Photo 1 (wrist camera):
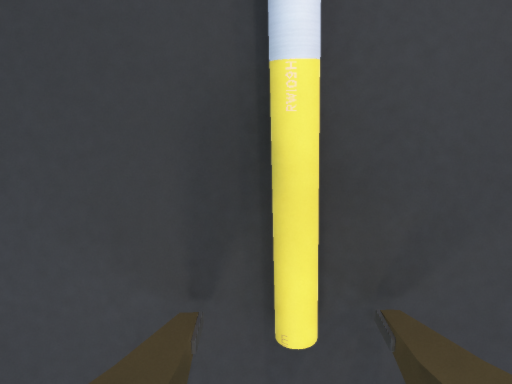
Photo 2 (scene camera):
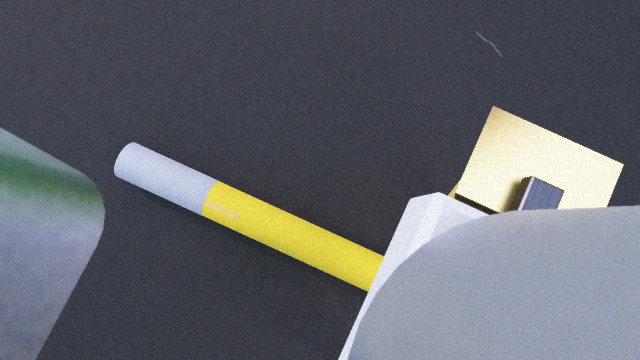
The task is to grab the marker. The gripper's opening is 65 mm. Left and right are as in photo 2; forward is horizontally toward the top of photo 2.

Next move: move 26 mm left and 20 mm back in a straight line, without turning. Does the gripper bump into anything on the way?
Yes
